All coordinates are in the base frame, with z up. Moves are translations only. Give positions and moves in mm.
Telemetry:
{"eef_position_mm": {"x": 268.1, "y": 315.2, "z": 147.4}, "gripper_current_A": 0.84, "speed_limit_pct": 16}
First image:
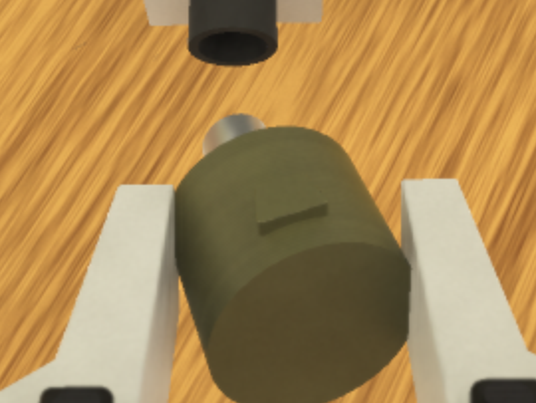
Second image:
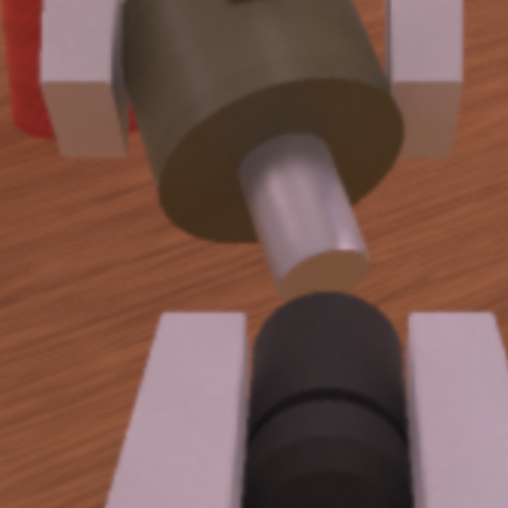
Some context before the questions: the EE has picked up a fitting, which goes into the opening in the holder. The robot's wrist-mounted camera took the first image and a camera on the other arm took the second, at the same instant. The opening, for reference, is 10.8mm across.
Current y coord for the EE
315.2
